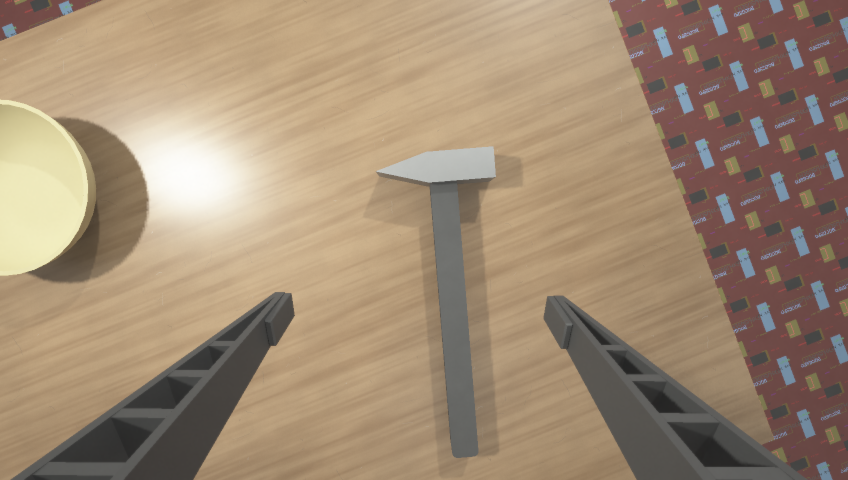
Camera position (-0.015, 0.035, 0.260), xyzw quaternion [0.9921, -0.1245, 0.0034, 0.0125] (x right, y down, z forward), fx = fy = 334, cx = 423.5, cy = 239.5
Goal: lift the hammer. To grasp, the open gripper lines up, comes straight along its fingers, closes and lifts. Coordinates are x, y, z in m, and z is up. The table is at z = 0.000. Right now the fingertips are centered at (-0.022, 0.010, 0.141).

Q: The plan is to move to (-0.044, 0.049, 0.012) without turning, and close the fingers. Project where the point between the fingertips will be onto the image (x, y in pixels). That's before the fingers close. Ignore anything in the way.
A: (378, 223)

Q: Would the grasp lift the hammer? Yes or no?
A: No
